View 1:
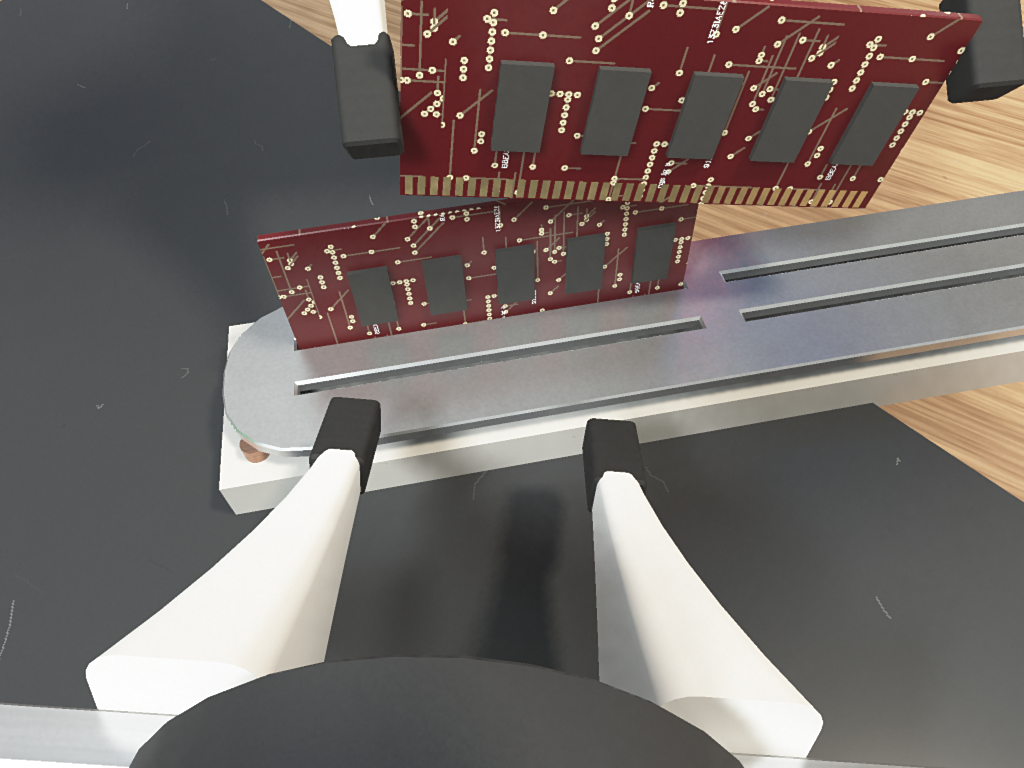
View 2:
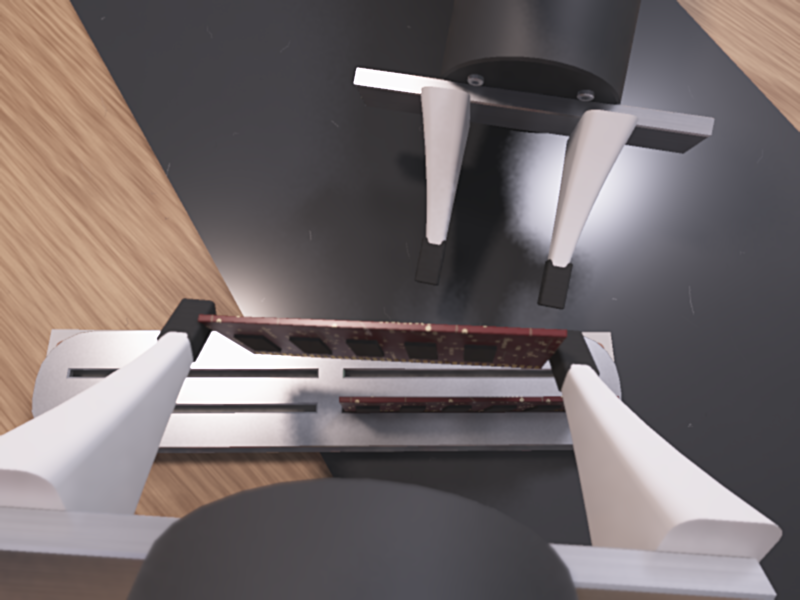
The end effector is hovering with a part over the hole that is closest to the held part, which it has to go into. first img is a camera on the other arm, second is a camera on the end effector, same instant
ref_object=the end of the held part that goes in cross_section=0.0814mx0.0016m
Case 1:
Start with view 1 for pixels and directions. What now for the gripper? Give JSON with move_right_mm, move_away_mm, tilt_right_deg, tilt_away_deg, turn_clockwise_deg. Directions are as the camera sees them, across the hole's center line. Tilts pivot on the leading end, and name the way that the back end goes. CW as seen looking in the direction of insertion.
{"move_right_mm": -24.6, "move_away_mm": -7.2, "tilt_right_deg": -9, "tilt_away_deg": 0, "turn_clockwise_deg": -4}
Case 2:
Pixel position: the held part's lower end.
[642, 199]
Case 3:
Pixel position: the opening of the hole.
[503, 354]
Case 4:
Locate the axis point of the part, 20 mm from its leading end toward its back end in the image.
[677, 93]
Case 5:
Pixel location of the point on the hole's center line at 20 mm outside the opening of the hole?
[498, 283]
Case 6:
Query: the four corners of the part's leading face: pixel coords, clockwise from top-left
[411, 189], [851, 203], [854, 209], [411, 196]
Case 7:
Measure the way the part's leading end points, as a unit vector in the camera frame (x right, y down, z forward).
[-0.12, 0.60, 0.79]
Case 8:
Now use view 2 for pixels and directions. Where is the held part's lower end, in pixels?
[393, 359]
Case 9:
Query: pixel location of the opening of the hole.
[463, 373]
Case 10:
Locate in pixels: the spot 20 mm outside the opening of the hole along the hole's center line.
[473, 363]
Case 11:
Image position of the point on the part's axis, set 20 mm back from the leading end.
[383, 341]
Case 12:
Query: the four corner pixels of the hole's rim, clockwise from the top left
[347, 369], [575, 369], [576, 376], [347, 376]
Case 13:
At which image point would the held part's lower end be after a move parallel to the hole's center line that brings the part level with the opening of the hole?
[389, 376]
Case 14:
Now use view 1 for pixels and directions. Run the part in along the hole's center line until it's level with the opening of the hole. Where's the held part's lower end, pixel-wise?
[626, 330]
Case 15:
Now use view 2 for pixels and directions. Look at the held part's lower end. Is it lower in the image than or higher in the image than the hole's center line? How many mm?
1.2 mm lower
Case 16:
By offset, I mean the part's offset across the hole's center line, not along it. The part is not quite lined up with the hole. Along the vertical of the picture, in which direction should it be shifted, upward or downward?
Upward
